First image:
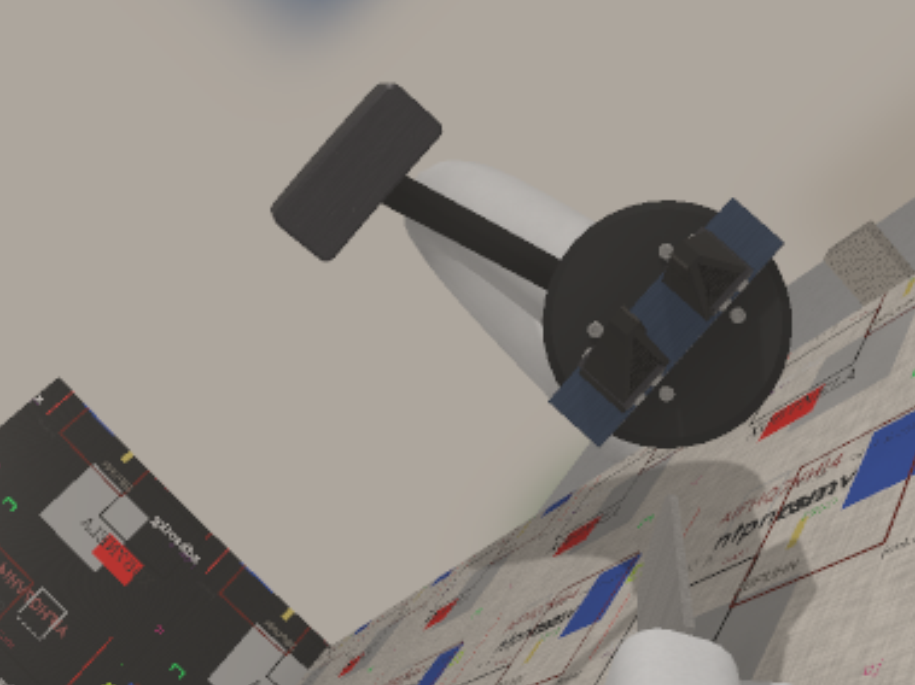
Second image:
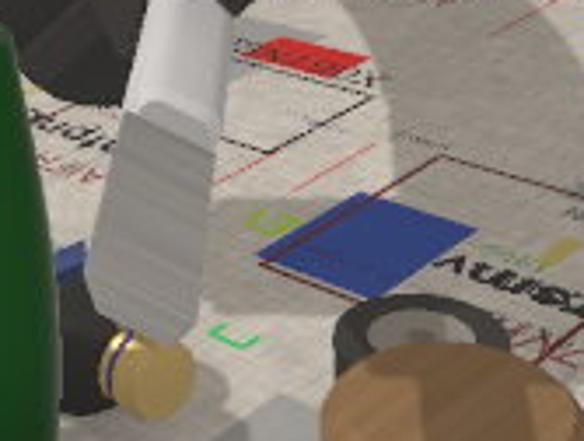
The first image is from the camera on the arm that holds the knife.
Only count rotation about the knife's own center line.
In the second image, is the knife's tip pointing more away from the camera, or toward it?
Toward

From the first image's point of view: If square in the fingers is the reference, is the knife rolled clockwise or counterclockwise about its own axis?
Clockwise

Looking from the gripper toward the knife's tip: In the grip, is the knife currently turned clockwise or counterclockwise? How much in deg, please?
Clockwise, 18°
